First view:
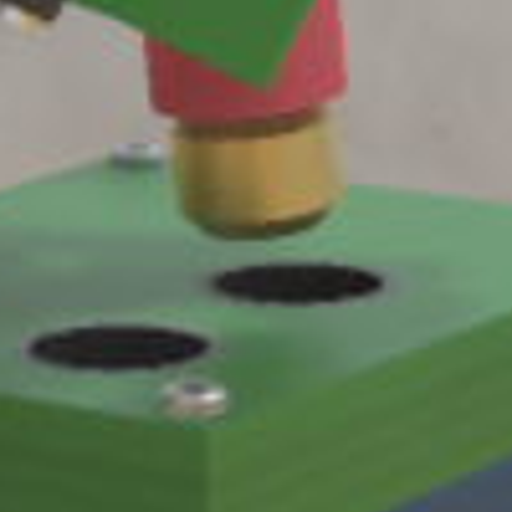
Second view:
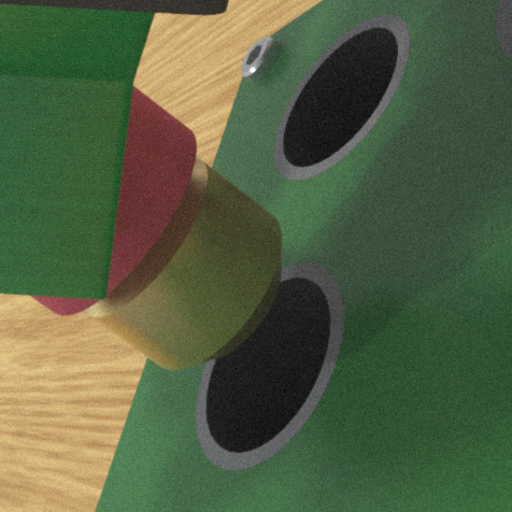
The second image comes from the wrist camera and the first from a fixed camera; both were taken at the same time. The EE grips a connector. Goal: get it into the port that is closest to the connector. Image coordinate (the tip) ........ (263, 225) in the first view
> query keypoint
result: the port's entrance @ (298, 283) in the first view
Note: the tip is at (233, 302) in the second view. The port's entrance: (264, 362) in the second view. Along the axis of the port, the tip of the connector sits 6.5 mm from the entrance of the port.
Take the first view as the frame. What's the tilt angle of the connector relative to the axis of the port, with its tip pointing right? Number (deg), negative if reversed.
5.9
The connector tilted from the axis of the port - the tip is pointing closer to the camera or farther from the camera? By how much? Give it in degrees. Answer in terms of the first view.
farther, 1.6 deg
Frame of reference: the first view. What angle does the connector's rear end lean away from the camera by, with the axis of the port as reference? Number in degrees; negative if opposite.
-1.6
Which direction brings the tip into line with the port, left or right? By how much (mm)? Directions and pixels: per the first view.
right, 3.6 mm
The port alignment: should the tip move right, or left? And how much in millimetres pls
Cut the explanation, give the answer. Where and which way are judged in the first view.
right, 3.6 mm
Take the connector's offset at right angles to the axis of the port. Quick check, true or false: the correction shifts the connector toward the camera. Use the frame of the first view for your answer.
False
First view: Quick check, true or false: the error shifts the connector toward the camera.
True
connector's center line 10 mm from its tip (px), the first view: (253, 133)
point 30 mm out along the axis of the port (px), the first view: (297, 2)
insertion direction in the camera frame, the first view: [0.01, 0.97, 0.26]
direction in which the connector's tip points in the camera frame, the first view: [0.12, 0.95, 0.28]
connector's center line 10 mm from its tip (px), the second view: (151, 242)
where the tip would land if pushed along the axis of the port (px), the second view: (288, 334)
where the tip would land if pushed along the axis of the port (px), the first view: (263, 285)
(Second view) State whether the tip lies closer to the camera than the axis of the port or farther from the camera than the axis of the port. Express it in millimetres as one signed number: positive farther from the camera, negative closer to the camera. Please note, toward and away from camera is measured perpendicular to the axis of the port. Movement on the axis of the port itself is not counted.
-1.3
